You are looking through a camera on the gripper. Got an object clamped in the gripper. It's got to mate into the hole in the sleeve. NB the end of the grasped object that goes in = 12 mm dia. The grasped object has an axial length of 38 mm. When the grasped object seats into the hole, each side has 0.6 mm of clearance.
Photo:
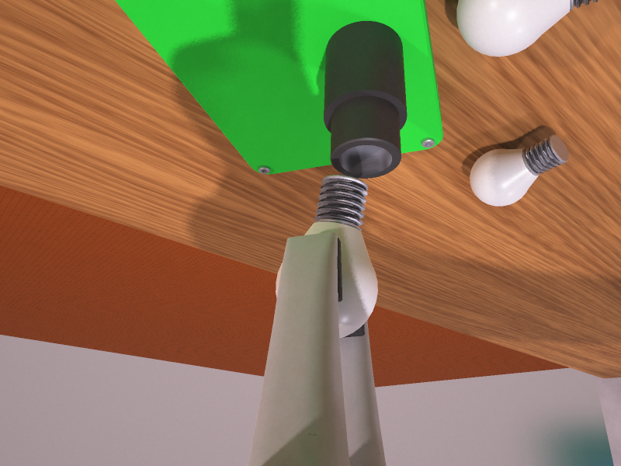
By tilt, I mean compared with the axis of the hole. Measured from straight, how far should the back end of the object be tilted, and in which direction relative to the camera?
11°, toward the camera

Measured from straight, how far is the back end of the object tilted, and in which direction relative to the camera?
11°, away from the camera

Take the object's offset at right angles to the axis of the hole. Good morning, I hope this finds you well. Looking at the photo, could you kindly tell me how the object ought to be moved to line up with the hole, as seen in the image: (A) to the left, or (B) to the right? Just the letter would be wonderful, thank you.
B

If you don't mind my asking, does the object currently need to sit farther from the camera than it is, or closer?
closer

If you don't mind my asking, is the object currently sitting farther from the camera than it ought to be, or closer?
farther

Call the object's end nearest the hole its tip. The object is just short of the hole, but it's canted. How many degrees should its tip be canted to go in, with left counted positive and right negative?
+10°

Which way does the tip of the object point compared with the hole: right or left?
Right

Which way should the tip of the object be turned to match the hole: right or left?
Left
